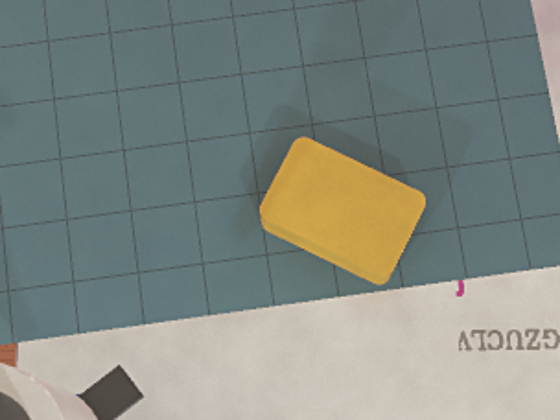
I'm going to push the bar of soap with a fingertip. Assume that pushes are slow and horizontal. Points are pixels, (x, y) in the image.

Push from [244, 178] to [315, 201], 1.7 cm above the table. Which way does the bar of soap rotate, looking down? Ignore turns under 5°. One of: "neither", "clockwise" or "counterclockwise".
neither
